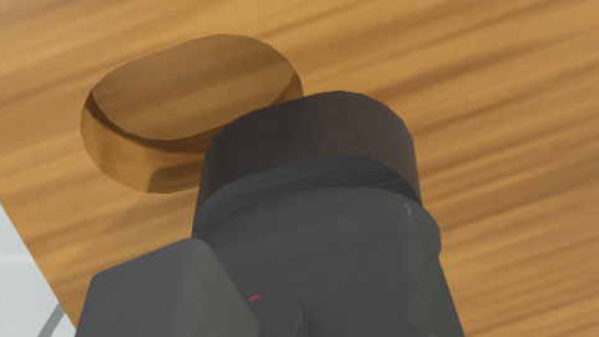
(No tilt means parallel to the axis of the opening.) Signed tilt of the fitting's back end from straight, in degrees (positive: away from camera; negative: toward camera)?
-2°
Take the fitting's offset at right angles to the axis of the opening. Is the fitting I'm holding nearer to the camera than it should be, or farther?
It's farther than it should be.
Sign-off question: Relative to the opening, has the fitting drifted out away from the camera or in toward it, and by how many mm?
Out away from the camera, 7 mm
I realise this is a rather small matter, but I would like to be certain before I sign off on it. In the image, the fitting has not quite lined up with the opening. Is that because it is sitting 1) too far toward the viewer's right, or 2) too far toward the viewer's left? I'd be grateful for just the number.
1
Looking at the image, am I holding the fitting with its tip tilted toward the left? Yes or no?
No
